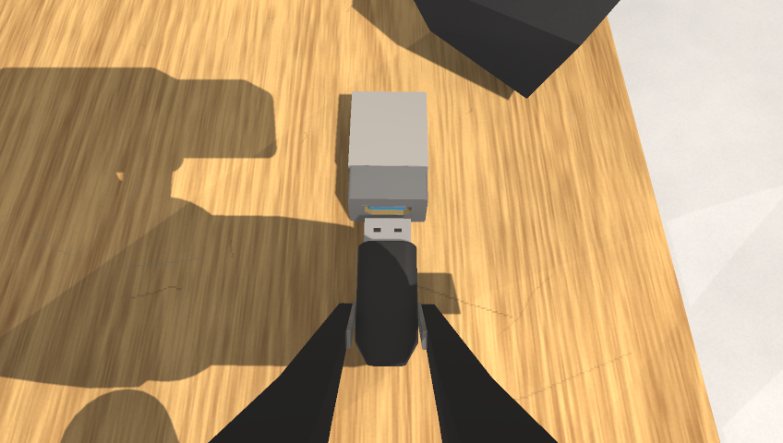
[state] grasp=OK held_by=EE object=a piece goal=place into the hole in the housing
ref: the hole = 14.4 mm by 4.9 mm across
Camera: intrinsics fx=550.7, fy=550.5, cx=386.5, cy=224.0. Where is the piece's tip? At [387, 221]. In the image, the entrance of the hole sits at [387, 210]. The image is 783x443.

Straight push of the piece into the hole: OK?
Yes. It's lined up and straight, so slide it straight in.
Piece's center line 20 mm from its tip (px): [387, 281]
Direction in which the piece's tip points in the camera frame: [0.01, -0.89, 0.46]
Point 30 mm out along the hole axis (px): [386, 303]
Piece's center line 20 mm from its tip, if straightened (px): [386, 282]
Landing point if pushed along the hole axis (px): [387, 210]
